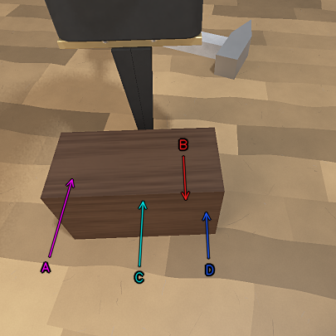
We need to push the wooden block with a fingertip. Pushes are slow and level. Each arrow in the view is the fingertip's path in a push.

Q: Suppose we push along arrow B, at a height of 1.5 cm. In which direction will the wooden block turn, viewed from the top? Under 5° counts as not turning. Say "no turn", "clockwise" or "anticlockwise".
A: clockwise
